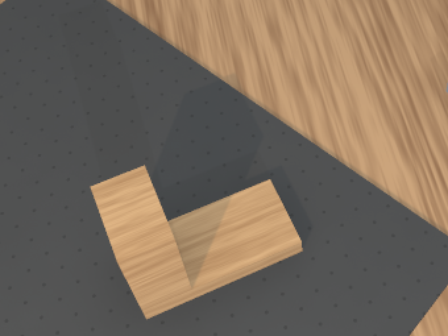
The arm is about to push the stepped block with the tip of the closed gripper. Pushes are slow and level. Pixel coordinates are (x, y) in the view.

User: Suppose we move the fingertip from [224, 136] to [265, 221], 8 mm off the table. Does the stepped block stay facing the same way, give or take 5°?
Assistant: No
